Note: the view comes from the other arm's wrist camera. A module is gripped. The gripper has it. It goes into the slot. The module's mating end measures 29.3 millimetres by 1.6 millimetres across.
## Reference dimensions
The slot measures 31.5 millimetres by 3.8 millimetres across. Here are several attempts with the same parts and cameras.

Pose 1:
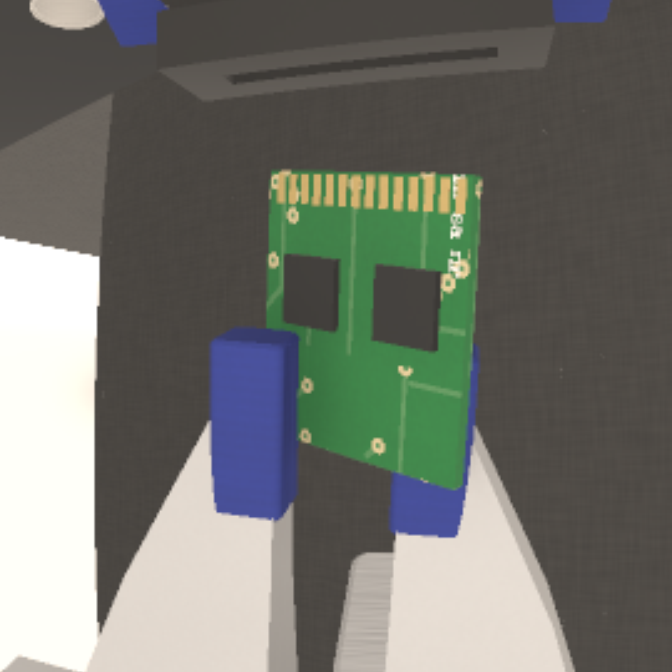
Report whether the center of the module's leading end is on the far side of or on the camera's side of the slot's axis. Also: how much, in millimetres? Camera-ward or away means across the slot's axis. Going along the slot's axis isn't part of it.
0.3 mm to the far side
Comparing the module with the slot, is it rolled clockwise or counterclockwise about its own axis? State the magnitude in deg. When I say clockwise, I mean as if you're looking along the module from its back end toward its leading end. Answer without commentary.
32° counterclockwise
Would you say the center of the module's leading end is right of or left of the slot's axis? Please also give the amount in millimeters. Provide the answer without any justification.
0.1 mm left
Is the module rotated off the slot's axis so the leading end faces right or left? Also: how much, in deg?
6° right
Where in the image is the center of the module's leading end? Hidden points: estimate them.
[365, 171]
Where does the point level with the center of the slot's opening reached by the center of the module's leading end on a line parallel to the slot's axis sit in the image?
[359, 65]
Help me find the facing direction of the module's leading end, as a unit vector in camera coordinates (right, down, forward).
[0.04, -0.99, -0.09]

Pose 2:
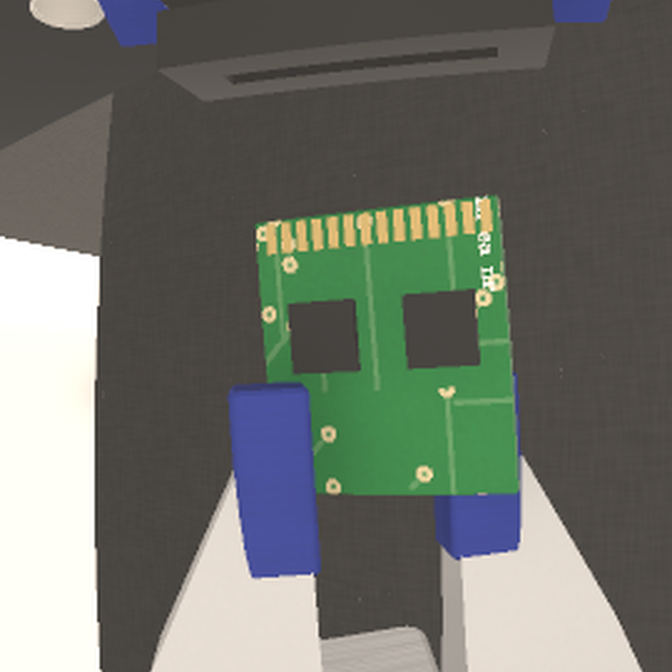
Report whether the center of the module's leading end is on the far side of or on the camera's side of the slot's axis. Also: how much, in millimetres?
3.4 mm to the far side
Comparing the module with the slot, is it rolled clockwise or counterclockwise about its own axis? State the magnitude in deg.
11° counterclockwise
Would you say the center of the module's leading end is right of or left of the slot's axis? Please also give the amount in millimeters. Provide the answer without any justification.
0.3 mm right
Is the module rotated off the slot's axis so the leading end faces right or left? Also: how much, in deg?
1° left
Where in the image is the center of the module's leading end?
[371, 209]
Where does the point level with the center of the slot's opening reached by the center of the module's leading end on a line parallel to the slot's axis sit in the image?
[362, 72]
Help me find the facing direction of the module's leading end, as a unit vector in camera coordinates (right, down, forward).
[-0.08, -1.00, 0.05]

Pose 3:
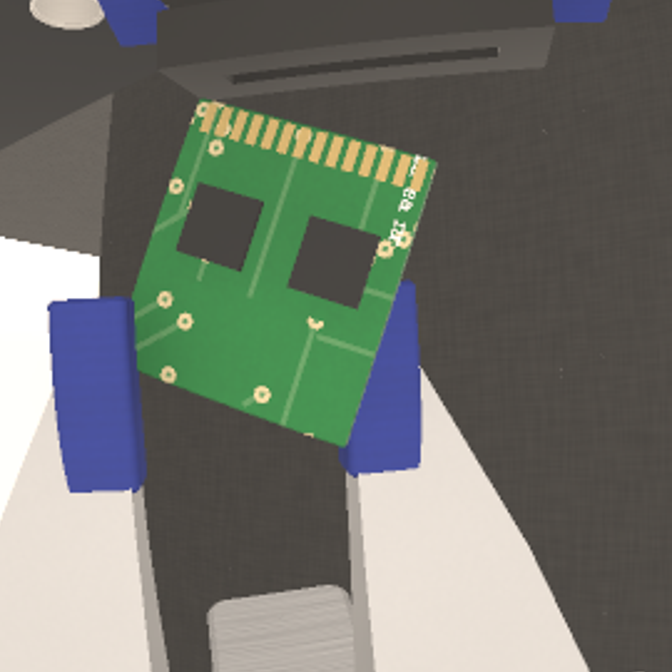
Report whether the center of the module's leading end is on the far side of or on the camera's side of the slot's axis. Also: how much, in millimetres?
2.2 mm to the far side
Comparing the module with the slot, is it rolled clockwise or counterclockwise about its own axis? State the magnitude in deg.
1° counterclockwise
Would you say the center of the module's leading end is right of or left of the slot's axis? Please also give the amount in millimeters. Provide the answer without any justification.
5.6 mm left
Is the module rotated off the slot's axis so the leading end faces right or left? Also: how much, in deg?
21° right
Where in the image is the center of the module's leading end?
[314, 128]
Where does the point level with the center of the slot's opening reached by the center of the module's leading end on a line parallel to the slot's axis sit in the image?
[311, 73]
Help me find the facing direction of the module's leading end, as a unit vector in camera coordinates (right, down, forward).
[0.31, -0.95, 0.07]

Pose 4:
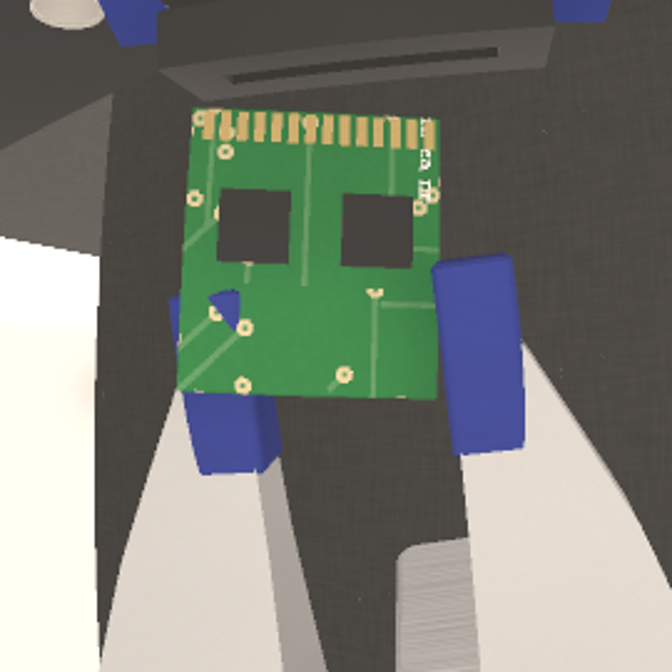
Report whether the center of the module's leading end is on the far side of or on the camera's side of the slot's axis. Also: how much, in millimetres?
4.9 mm to the far side
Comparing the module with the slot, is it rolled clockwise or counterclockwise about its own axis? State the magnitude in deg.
15° clockwise
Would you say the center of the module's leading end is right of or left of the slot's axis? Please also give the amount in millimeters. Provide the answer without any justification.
5.3 mm left
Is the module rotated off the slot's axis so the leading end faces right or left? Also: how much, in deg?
5° right
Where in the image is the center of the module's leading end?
[316, 113]
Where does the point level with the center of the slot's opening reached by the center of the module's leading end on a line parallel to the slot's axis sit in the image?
[315, 79]
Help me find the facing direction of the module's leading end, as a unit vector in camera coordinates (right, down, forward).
[0.03, -0.99, 0.14]
